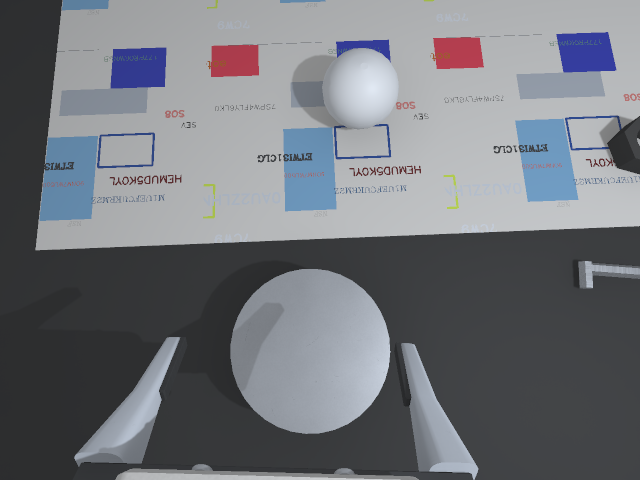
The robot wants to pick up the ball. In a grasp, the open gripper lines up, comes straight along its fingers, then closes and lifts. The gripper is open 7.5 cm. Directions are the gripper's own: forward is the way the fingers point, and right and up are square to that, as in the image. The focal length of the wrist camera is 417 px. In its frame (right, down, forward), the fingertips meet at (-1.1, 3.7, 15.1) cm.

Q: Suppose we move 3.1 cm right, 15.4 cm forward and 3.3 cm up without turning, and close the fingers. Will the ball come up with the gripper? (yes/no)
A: no
